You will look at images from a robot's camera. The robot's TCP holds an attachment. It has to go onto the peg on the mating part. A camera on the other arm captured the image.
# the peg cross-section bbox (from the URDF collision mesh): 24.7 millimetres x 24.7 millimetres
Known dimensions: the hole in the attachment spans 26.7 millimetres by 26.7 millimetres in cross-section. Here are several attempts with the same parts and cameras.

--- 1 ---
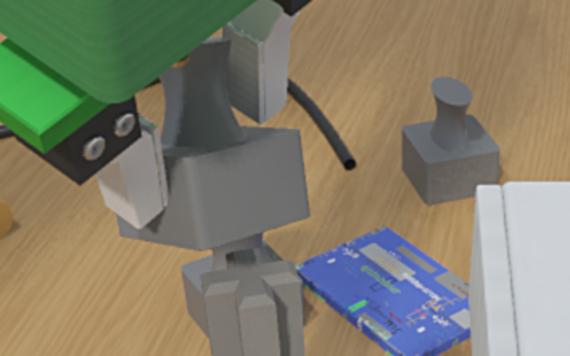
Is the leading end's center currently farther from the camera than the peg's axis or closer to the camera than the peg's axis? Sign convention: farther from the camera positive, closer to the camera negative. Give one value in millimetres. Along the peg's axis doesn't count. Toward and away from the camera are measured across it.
-2.0

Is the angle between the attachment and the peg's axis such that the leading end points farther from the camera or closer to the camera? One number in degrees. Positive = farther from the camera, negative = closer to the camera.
-20.6

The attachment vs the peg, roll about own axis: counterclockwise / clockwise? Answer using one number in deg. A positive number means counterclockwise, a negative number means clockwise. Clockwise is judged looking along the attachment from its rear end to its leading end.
+33.6

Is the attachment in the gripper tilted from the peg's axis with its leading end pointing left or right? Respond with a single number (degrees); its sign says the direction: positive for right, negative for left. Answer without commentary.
+1.5

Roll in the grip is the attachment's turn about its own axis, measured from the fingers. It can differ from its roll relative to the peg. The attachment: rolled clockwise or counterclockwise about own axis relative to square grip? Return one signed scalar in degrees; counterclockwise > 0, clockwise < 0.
+2.1

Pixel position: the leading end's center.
[215, 226]

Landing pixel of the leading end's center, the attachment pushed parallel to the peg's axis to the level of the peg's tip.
[222, 279]

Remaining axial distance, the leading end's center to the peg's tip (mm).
16.4 mm

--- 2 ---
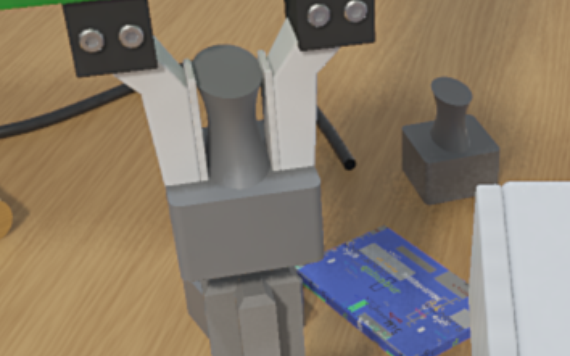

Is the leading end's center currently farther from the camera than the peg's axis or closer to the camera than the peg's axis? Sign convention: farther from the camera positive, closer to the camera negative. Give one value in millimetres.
0.0

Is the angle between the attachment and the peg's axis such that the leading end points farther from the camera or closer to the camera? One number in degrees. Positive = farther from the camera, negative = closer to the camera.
0.0

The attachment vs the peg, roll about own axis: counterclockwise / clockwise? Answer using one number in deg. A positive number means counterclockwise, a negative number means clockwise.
0.0

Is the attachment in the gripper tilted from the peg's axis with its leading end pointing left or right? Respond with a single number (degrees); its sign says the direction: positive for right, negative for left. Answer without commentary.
0.0

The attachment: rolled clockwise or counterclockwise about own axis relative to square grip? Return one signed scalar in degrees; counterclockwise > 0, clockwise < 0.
0.0

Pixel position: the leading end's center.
[244, 232]

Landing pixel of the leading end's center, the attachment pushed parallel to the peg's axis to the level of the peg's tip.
[248, 272]

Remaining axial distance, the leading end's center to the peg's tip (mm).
12.2 mm

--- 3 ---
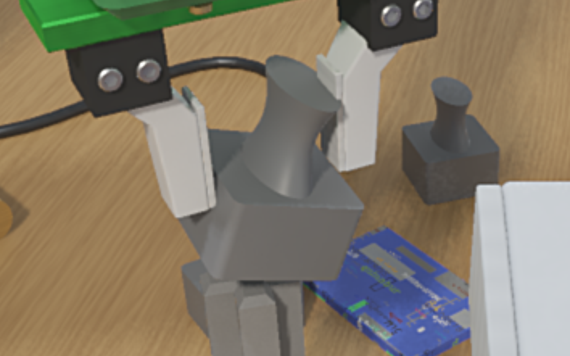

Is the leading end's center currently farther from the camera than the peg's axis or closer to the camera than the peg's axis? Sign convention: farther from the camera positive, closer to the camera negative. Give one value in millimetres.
+0.3

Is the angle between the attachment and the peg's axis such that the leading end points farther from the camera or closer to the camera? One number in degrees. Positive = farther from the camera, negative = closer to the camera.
-2.3

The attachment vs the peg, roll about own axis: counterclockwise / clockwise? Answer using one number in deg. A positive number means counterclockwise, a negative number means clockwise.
+13.0

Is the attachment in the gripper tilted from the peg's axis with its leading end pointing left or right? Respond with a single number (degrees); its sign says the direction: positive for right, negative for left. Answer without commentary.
-20.2

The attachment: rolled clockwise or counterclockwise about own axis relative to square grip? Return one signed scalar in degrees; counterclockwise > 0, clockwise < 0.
-0.8

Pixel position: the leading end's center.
[253, 240]

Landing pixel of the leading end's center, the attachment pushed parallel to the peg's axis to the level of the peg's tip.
[256, 270]

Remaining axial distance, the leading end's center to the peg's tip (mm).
9.4 mm

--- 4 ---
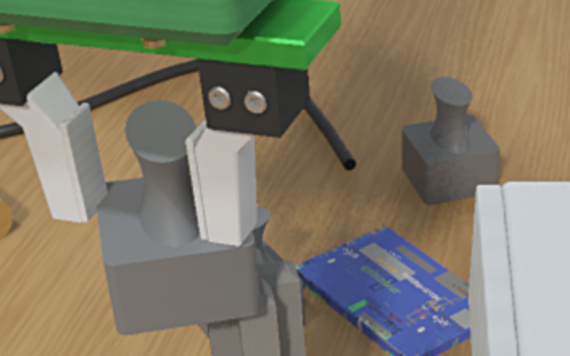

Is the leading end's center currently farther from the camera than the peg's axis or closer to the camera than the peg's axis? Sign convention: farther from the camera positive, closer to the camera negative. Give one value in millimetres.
-2.3

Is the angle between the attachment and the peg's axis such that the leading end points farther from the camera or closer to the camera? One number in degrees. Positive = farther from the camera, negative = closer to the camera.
+1.9

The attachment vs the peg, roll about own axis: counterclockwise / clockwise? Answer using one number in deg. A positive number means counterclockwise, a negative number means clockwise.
+0.5

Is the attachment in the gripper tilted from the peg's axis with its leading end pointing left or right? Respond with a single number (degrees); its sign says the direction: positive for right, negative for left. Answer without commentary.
-1.0

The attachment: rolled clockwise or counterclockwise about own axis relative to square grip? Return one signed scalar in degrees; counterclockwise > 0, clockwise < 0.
+31.4

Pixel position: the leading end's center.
[182, 282]

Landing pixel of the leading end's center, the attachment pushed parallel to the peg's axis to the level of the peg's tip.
[182, 285]

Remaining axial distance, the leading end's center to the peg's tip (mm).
1.0 mm

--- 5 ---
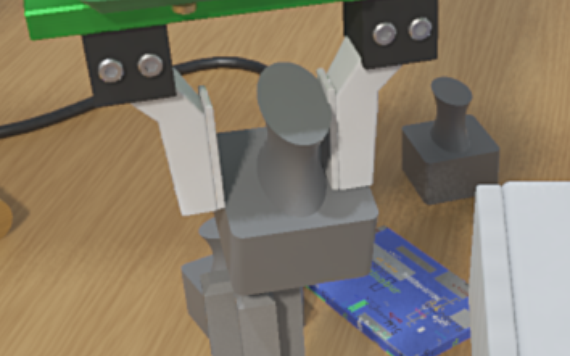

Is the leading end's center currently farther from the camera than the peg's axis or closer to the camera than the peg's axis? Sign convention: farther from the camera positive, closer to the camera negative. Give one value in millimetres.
+1.4

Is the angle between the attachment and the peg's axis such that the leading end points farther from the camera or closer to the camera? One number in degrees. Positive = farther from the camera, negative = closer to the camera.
+14.4

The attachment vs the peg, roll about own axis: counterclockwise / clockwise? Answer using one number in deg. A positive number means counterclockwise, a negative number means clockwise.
+2.2

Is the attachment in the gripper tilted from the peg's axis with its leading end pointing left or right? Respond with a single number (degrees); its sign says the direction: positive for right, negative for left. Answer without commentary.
-4.0

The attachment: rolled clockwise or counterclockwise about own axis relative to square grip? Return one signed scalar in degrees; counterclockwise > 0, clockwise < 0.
-0.2

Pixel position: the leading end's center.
[289, 234]

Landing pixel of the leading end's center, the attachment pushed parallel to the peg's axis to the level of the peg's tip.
[291, 265]

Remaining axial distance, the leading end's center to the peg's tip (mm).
9.6 mm

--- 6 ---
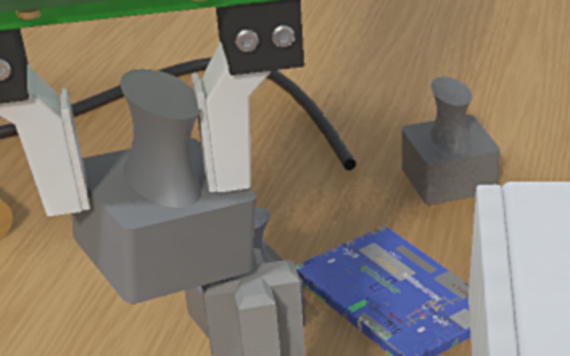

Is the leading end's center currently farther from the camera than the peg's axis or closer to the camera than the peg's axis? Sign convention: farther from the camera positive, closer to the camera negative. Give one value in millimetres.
+5.5

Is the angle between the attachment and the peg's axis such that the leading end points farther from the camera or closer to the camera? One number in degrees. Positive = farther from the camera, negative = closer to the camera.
-0.9

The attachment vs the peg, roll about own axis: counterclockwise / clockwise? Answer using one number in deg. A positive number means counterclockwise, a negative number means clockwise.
+20.8

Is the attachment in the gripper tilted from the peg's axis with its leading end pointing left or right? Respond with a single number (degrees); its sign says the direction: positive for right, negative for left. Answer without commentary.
-7.4

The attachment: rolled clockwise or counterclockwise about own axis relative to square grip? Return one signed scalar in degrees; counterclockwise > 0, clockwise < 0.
+20.8

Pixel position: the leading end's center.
[162, 253]

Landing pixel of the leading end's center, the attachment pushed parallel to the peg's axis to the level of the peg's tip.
[165, 270]

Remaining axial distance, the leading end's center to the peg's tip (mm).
5.5 mm

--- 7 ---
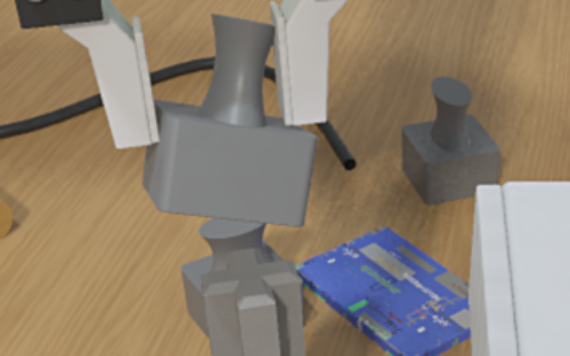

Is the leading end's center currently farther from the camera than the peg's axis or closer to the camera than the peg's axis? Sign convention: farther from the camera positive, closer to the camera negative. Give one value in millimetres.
0.0

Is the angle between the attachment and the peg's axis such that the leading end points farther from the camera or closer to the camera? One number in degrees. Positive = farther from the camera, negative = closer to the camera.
-21.9

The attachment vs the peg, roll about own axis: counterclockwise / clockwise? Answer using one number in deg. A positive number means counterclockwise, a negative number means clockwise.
+2.3

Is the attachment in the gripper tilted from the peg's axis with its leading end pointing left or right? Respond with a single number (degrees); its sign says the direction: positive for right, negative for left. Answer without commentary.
-14.3

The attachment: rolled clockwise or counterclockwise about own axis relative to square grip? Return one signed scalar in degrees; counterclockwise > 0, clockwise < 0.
+5.3

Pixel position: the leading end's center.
[220, 204]

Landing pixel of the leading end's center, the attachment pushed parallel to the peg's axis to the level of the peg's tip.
[229, 274]

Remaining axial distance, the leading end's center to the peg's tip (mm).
21.1 mm

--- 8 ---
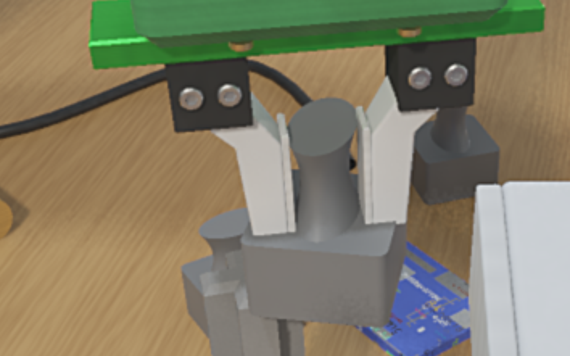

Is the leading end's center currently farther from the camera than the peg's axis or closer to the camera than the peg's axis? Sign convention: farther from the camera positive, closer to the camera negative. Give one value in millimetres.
-6.6

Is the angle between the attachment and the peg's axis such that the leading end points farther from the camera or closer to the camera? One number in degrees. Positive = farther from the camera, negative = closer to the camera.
-0.1

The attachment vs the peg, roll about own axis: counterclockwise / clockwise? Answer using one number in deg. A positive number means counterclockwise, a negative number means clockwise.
-23.3

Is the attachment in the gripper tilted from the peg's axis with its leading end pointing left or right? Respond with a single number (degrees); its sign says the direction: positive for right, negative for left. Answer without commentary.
0.0

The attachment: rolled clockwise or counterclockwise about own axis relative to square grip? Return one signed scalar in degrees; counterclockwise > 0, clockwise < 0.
-19.0

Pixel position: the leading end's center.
[330, 280]

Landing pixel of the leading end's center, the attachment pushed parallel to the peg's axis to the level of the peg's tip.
[330, 281]

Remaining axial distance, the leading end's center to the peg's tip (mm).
0.2 mm
